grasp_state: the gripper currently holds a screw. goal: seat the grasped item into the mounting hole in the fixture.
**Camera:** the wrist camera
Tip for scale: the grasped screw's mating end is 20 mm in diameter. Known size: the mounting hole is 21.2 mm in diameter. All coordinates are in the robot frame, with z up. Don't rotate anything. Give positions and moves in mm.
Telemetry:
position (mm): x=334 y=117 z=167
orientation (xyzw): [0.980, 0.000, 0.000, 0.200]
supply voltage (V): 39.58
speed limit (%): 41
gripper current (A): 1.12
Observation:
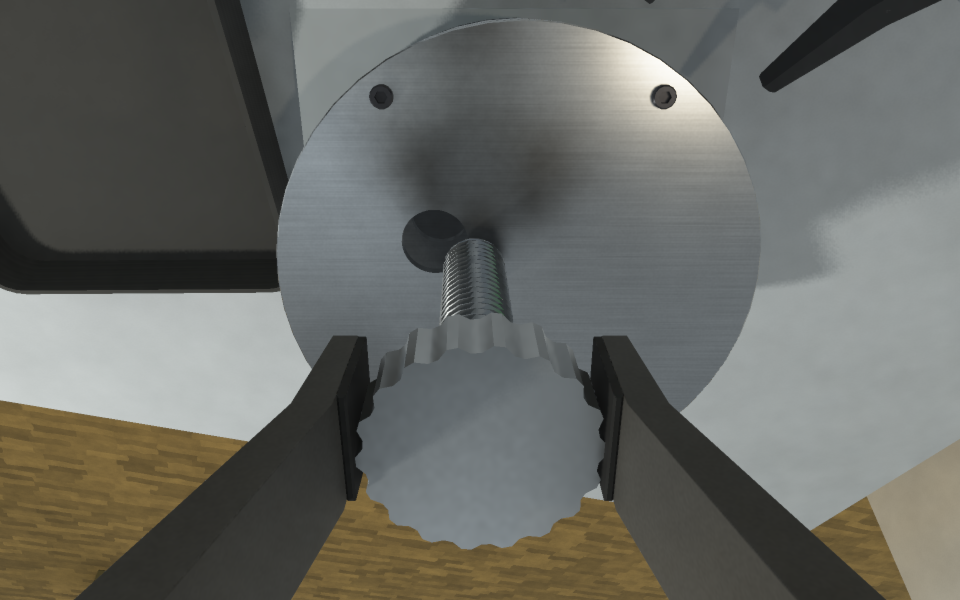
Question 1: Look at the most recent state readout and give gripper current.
1.12 A
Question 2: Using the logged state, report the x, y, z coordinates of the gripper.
x=334 y=117 z=167
